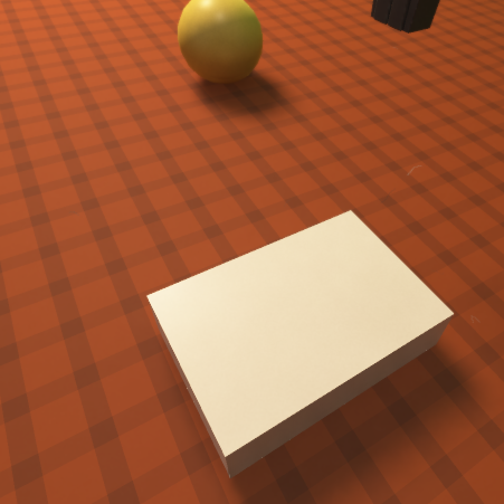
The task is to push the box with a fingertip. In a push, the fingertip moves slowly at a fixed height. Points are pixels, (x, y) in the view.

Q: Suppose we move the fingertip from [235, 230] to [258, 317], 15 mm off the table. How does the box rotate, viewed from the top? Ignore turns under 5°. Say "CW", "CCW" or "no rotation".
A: CCW
